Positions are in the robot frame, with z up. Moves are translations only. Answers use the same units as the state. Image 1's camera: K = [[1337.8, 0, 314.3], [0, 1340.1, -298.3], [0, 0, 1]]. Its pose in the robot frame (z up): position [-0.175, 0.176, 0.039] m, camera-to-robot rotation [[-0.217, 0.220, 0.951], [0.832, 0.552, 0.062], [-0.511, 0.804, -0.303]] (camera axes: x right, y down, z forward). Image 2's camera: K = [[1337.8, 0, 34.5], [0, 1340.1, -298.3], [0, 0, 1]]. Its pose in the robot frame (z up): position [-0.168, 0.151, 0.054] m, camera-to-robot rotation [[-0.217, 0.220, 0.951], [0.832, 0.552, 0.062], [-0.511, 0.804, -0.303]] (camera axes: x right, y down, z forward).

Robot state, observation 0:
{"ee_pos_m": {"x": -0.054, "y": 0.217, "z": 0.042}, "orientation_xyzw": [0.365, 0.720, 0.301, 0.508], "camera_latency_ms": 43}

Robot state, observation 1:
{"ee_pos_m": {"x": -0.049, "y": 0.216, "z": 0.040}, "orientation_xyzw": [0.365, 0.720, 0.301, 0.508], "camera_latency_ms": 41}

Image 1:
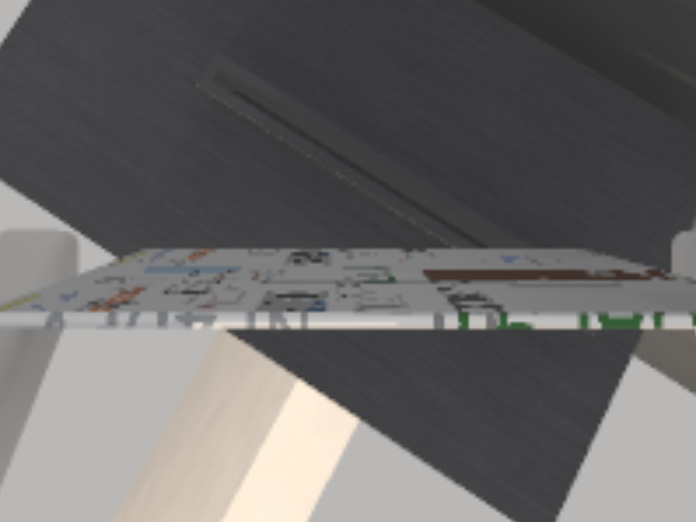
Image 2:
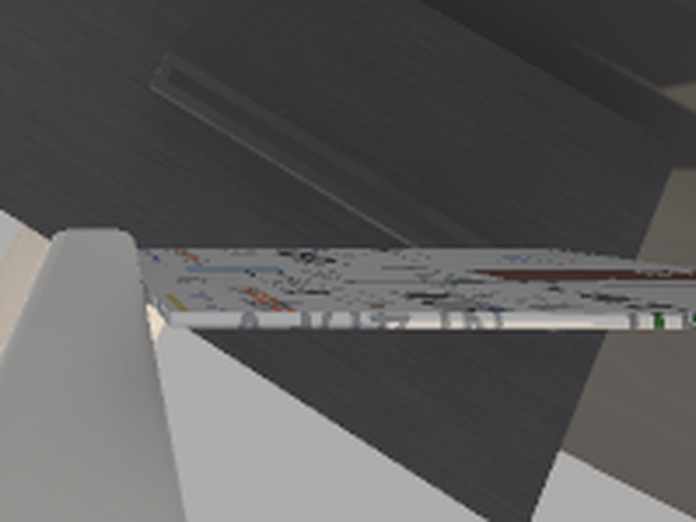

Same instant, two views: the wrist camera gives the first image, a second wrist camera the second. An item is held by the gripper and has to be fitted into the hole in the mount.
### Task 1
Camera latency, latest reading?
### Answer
41 ms

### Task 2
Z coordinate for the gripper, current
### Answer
0.040 m
